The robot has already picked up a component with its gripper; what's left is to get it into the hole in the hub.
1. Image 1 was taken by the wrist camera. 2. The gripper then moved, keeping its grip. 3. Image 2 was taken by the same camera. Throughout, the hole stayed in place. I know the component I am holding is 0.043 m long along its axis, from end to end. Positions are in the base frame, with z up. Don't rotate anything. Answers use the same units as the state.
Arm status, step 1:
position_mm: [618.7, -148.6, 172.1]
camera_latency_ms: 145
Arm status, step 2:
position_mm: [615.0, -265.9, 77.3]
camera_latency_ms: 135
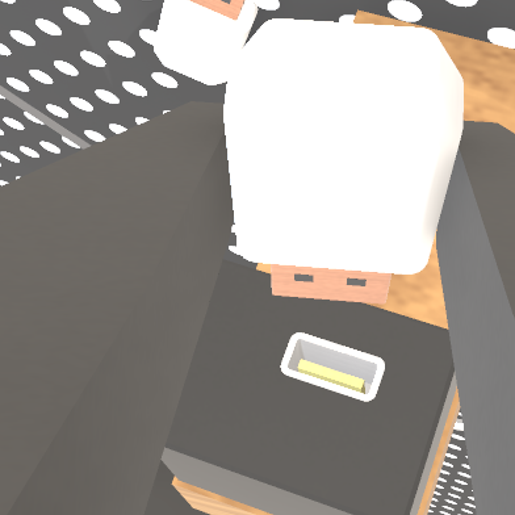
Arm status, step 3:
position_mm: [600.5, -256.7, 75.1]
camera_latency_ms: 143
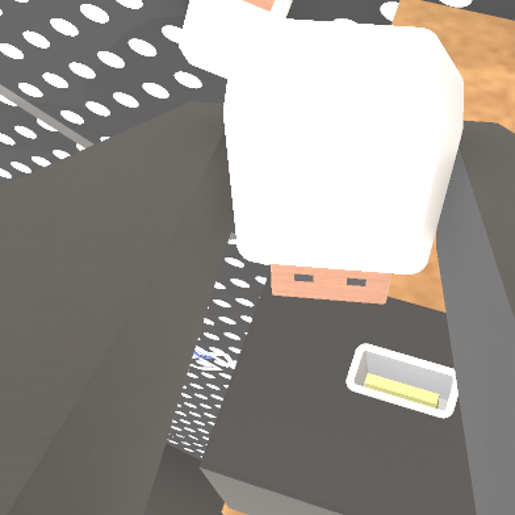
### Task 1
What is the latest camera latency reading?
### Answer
143 ms

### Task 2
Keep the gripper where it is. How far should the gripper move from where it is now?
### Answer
[0.0, 0.0, 0.0]
